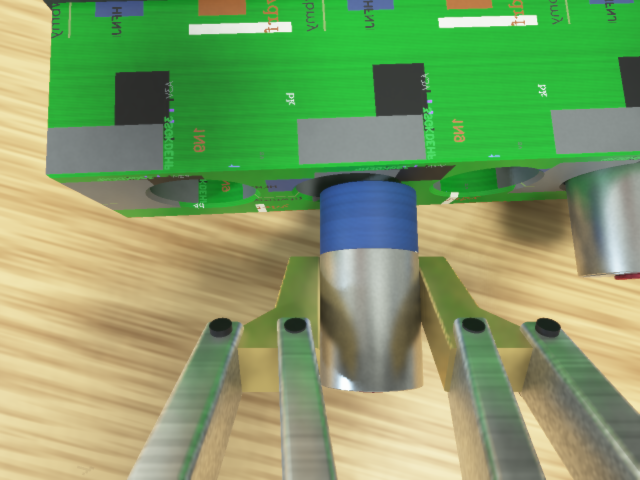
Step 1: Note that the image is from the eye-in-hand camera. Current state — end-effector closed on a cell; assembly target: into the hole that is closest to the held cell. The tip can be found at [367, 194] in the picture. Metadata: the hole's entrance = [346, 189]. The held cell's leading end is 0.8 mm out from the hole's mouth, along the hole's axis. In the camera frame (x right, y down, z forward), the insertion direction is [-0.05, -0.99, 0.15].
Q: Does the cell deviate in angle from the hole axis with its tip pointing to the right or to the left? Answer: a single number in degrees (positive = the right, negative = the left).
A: +3
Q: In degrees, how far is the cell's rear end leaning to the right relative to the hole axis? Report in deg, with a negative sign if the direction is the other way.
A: -3
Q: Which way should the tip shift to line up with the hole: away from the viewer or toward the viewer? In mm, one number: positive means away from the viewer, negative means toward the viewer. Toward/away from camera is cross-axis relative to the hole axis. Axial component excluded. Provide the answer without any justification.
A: -3.5
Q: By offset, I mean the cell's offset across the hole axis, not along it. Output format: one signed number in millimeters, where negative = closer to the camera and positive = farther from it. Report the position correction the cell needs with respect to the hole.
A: -3.5
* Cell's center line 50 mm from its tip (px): [371, 384]
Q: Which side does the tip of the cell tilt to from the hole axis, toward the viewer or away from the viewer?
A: Away
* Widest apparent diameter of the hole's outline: 101 px
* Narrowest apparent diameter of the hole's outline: 26 px
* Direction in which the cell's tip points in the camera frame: [0.00, -0.98, 0.17]
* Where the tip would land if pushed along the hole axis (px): [367, 191]
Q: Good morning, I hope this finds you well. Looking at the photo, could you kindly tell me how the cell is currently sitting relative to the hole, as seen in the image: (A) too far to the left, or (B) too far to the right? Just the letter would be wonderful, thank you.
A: B
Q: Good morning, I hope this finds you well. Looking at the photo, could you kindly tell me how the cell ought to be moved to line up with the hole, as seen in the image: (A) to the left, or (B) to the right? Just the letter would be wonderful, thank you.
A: A
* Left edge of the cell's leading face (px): [320, 195]
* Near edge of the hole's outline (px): [344, 174]
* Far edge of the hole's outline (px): [348, 200]
